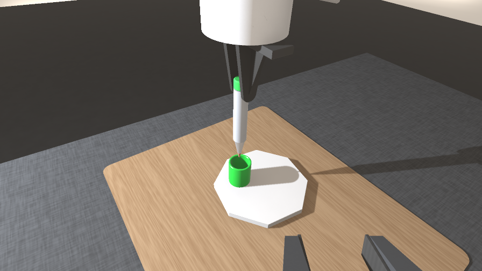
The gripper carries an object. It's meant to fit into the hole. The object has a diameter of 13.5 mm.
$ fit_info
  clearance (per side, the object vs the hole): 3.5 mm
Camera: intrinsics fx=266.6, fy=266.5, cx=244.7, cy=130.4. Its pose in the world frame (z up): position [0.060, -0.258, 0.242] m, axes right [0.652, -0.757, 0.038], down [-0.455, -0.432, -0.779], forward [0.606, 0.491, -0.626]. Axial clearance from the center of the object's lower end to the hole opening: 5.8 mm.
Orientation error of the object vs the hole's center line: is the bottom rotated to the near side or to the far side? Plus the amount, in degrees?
0°
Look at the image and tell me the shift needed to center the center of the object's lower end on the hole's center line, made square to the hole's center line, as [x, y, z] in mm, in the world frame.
[-0.6, -2.0, 0.0]
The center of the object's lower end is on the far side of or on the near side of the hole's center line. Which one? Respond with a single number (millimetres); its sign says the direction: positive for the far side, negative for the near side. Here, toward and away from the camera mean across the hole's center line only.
1.8
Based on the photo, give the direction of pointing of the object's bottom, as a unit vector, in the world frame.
[0.00, 0.00, -1.00]
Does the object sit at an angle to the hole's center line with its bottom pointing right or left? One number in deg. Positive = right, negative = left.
0
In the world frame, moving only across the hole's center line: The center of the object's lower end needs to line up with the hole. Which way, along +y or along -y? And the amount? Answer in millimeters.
2.0 mm -y
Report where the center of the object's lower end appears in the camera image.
[239, 156]
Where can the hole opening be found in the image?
[240, 161]
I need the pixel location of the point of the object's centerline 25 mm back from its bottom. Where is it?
[239, 139]
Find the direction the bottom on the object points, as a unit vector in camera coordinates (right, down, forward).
[-0.03, 0.78, 0.63]
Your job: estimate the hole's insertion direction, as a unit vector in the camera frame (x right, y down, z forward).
[-0.04, 0.78, 0.63]
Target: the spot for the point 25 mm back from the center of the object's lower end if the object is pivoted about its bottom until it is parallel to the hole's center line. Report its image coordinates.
[239, 139]
